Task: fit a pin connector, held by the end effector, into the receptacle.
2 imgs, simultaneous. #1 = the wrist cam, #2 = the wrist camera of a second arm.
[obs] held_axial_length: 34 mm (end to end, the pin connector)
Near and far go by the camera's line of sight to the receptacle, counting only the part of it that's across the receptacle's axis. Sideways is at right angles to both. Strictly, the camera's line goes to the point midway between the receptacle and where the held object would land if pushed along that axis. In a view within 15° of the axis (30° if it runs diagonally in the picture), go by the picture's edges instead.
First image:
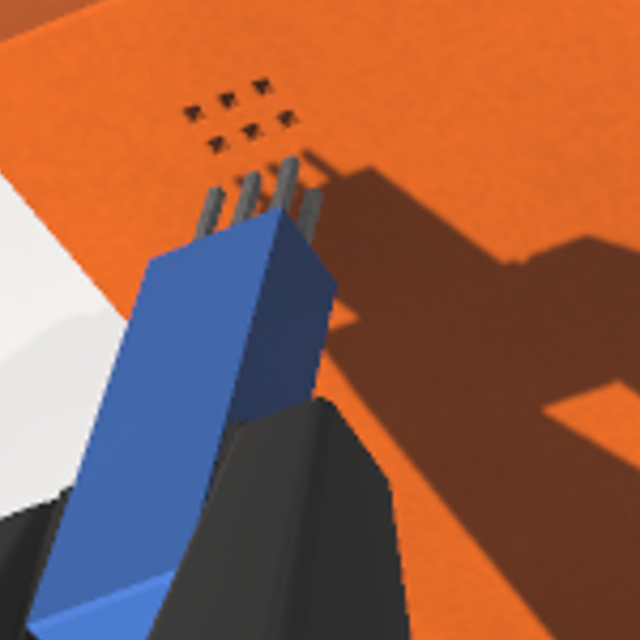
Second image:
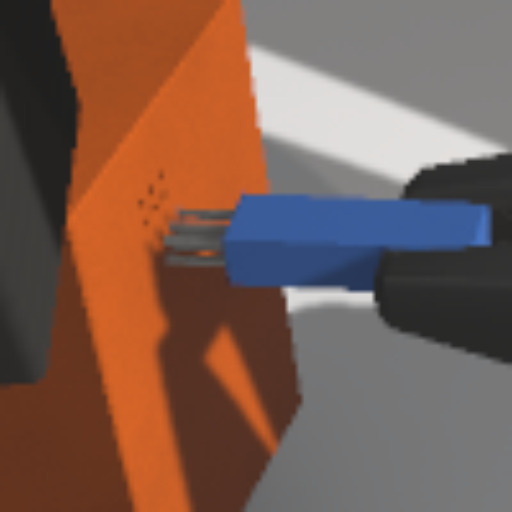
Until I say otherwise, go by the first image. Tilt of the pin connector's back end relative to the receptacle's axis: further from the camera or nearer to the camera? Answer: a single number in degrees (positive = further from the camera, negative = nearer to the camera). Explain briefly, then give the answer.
If it were straight, the pin connector would be seen about 45° from end-on
It's seen about 38° from end-on
Its back end leans 45 - 38 = 7° nearer to the camera, so its tip points further from the camera
So: -7
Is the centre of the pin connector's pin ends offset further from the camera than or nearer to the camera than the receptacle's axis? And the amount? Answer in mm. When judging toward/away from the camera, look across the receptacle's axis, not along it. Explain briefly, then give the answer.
The first image: tip at [265, 192], receptacle at [241, 118]
The second image: tip at [171, 236], receptacle at [153, 200]
Let g be the gap along the axis, d the offset away from the first image's camera, and s the offset to the right in the first image
s ≈ 3.1 mm
In the first image it looks 3.3 mm out along the axis: 0.69 g + 0.73 d - 0.01 s = 3.3
In the second image it looks 2.6 mm out along the axis: 0.91 g - 0.09 d + 0.4 s = 2.6
Solving: g = 1.8 mm, d = 2.9 mm
So: 2.9 mm further
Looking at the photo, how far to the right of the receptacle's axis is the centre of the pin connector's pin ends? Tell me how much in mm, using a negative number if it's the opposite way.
3.1
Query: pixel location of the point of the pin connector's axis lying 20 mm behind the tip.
[200, 428]
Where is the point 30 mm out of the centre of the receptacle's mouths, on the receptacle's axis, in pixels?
[54, 512]
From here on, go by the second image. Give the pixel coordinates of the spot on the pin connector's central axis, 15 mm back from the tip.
[305, 241]
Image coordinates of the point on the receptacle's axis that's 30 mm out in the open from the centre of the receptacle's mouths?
[414, 237]
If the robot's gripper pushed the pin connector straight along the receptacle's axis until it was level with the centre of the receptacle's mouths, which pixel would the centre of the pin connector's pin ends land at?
[157, 234]
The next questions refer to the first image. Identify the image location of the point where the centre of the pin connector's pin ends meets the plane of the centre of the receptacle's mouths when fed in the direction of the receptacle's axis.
[274, 172]
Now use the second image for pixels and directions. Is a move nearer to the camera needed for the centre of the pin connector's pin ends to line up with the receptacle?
Yes
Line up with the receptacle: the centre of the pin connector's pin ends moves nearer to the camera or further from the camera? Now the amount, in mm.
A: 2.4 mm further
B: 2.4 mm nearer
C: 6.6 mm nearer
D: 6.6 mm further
B
